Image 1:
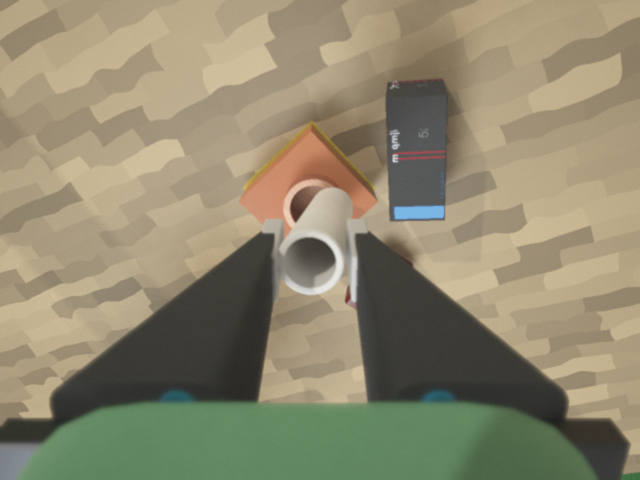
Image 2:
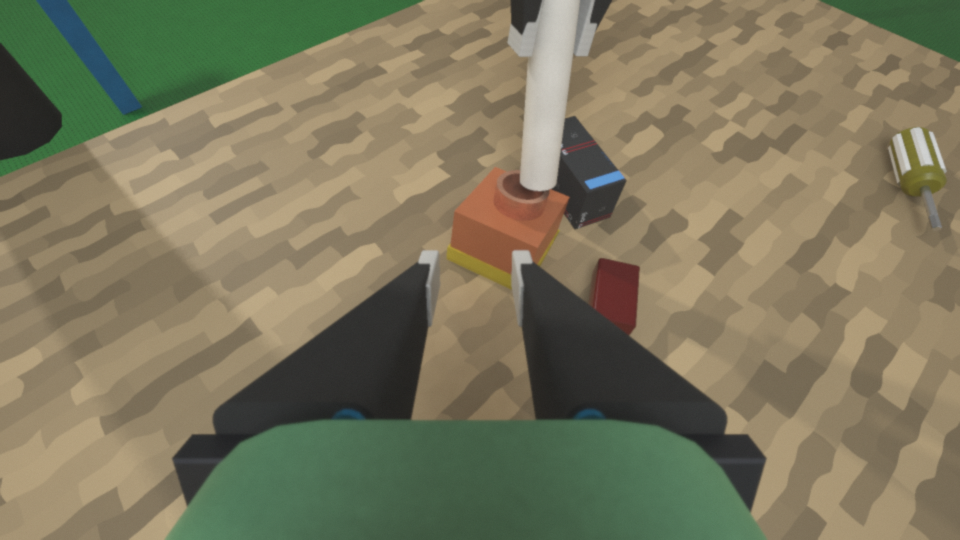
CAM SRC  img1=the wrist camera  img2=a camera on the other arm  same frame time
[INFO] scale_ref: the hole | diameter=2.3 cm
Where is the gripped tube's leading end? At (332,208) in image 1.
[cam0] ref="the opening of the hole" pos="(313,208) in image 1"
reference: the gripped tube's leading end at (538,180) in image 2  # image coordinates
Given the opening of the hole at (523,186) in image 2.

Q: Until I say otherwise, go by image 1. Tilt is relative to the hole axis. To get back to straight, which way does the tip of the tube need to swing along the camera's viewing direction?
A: Toward the camera
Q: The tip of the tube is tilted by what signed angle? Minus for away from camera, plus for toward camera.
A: -8°
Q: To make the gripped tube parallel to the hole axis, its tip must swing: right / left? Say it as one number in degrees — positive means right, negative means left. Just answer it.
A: -5
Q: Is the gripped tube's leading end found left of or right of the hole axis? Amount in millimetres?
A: right, 8.8 mm
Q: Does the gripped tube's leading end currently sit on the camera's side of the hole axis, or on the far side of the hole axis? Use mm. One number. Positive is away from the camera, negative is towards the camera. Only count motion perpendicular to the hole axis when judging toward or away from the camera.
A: -0.7
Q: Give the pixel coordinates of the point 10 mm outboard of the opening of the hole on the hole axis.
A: (313,215)
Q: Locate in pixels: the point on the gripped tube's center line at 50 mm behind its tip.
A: (323,230)
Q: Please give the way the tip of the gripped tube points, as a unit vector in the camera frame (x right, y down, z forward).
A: [0.09, -0.23, 0.97]
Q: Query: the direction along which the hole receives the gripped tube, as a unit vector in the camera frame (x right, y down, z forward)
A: [0.00, -0.36, 0.93]
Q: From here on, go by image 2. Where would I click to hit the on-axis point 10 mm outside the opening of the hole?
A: (527,170)
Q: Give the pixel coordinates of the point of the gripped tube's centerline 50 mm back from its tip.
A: (547,87)
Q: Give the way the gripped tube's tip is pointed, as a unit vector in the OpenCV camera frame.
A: [0.00, 0.74, 0.67]
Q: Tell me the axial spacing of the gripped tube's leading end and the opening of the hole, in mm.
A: 1.7 mm
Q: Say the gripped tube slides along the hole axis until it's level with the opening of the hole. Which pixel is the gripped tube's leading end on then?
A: (537,183)
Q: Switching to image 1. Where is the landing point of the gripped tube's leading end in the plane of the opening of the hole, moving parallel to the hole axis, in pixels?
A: (332,207)
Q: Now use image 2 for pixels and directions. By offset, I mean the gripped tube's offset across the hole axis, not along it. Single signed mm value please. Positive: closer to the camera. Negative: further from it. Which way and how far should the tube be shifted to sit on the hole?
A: 5.5
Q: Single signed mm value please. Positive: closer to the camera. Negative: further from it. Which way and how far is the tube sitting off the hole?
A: -5.5
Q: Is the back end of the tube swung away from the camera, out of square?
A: Yes
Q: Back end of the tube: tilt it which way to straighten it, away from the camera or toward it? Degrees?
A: Toward the camera, 4°
